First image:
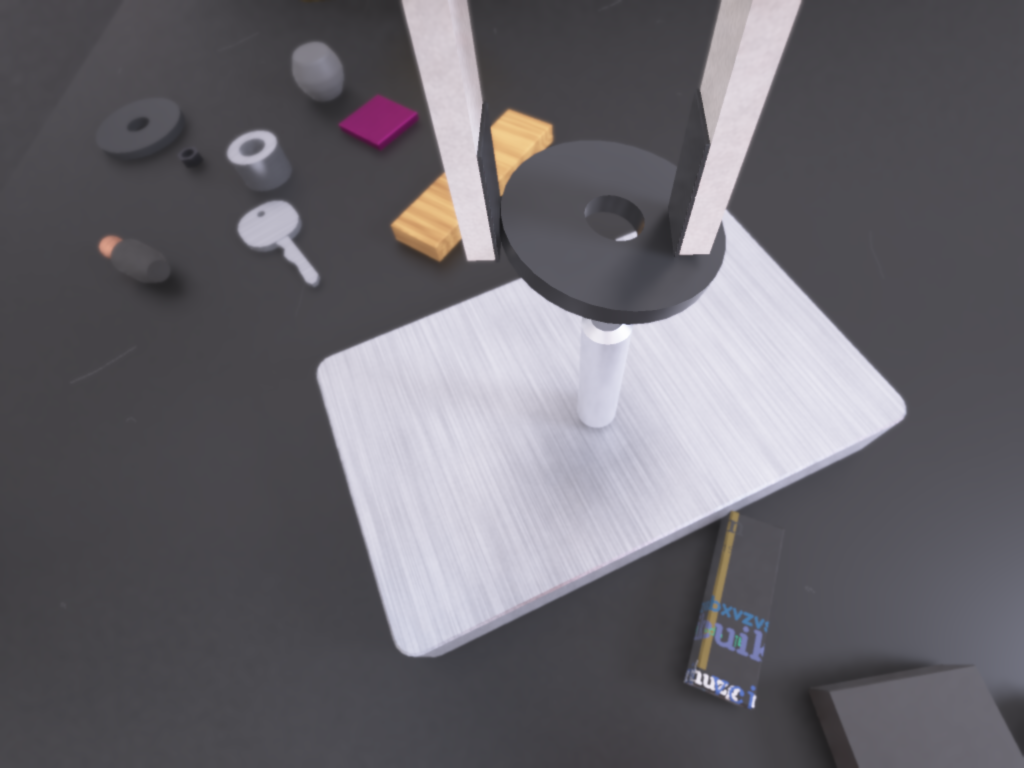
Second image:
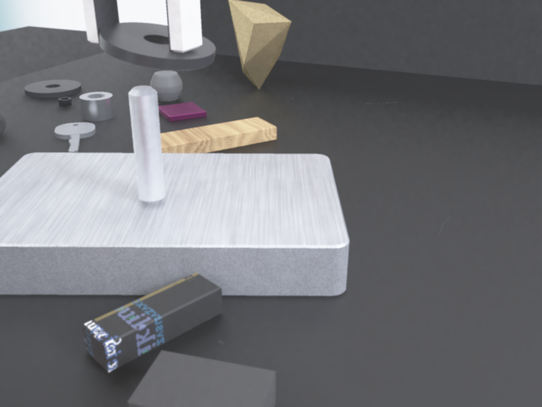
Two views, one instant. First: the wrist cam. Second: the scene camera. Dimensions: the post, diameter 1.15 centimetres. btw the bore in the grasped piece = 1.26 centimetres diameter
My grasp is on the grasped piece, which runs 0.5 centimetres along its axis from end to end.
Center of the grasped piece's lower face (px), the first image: (608, 233)
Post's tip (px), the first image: (607, 317)
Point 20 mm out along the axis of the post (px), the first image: (615, 255)
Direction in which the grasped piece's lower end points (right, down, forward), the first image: [-0.11, 0.46, 0.88]
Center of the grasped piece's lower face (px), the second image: (158, 50)
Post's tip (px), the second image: (142, 87)
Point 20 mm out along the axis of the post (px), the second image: (137, 37)
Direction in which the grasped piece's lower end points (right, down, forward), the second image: [-0.19, 0.85, 0.49]
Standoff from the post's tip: 12.8 mm
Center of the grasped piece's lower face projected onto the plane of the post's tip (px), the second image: (160, 81)
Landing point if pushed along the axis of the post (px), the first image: (604, 273)

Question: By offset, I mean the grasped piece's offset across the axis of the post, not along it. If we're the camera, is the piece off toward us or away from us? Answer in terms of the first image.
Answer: away from us

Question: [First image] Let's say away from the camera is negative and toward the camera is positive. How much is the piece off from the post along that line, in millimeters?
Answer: -12.4 mm

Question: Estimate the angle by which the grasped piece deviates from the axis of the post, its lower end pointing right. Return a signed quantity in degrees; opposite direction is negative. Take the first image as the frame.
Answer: -11.4

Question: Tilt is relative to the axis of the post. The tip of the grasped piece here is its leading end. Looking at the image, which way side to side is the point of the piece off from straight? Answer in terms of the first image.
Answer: Left

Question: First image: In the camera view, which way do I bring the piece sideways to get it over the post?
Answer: To the right

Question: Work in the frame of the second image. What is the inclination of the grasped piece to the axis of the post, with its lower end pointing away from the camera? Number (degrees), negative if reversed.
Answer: 7.0

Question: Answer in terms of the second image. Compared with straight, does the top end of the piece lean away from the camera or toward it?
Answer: toward

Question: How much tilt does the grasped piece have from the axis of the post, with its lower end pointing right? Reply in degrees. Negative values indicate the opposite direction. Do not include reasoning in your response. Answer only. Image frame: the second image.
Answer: -9.2

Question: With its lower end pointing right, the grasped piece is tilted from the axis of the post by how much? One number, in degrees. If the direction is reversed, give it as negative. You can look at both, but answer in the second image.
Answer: -9.2
